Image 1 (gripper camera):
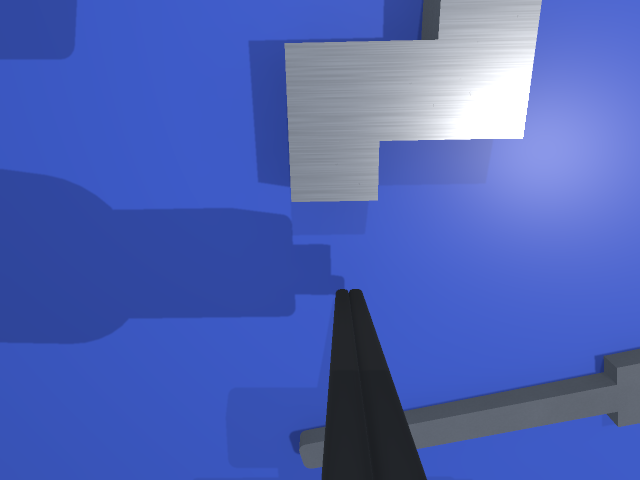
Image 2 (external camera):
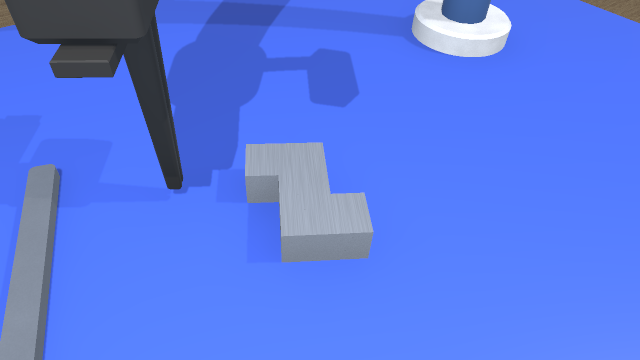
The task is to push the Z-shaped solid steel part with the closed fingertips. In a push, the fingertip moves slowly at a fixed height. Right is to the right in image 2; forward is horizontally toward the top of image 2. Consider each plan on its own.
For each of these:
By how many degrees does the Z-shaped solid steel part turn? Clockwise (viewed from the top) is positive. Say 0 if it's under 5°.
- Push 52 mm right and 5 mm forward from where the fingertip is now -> 8
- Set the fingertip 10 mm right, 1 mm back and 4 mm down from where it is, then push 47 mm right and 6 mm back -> 0
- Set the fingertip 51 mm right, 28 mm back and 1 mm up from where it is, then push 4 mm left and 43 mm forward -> 25
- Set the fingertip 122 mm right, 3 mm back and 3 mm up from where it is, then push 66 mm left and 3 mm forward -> -28
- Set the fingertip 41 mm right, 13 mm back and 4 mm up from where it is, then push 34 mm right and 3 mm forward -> 0
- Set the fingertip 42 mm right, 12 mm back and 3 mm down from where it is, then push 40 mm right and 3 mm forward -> 0
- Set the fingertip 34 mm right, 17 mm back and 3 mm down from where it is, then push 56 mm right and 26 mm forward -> 37
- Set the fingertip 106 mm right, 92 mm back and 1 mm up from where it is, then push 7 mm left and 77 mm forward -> -22
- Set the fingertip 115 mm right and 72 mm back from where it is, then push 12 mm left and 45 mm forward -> -12
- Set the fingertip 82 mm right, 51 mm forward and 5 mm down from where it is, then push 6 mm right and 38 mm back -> 11
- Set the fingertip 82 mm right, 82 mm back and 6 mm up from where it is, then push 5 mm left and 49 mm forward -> 0
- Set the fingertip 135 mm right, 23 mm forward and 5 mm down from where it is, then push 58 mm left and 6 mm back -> -16
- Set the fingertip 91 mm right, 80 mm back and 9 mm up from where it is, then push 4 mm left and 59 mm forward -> -9
